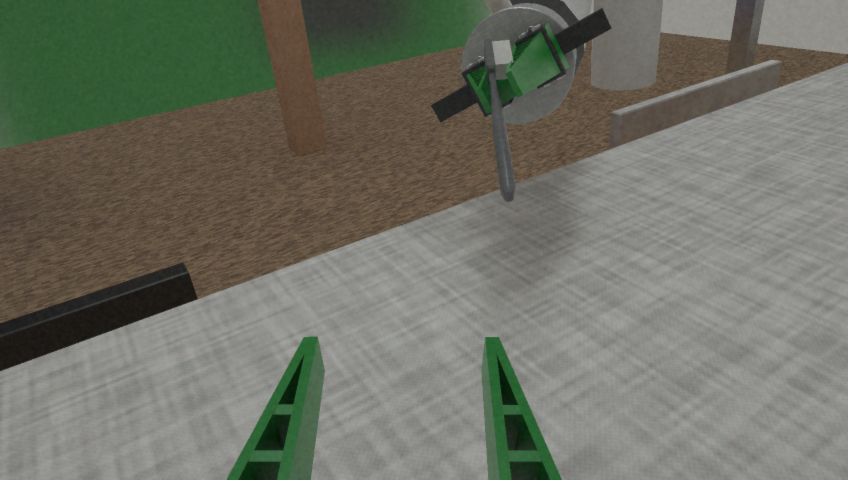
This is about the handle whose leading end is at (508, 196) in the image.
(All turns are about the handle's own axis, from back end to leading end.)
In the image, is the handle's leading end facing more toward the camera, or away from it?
Toward
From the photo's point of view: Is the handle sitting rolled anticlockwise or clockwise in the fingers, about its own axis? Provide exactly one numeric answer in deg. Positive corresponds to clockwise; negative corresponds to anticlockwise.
28
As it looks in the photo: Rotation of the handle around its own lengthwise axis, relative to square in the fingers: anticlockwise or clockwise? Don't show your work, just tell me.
Clockwise
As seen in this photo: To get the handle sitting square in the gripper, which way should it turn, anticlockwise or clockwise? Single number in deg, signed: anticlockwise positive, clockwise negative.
28
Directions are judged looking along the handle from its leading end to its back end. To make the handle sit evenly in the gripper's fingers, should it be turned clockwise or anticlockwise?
Anticlockwise
